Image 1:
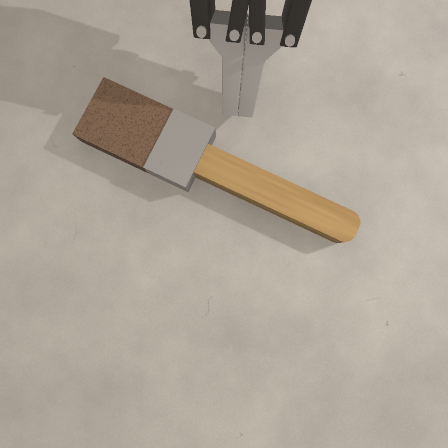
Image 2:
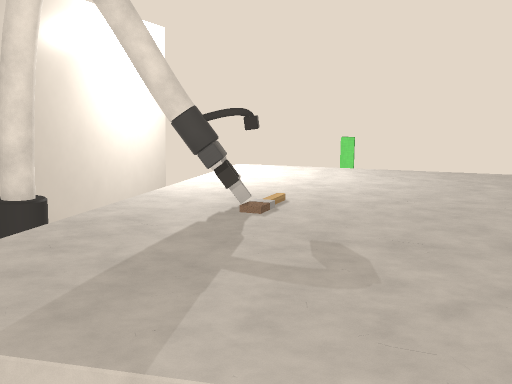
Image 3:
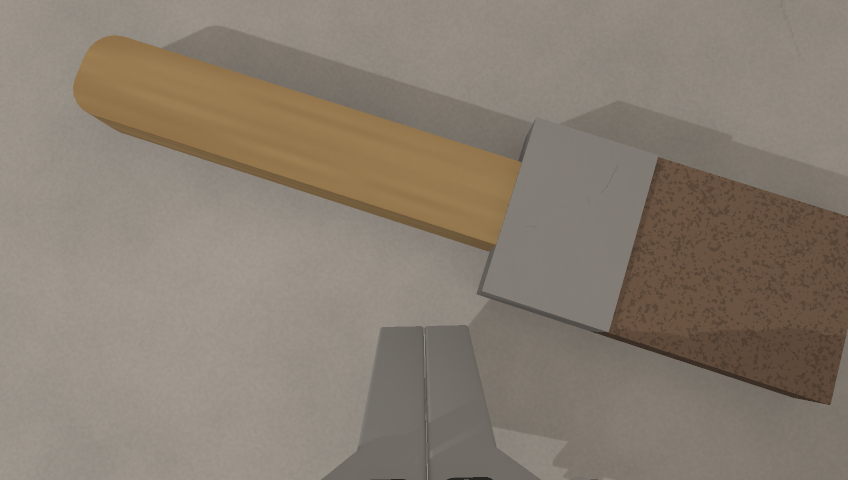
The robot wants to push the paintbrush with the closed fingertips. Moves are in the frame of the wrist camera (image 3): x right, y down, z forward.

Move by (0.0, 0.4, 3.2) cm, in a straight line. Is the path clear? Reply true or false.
false
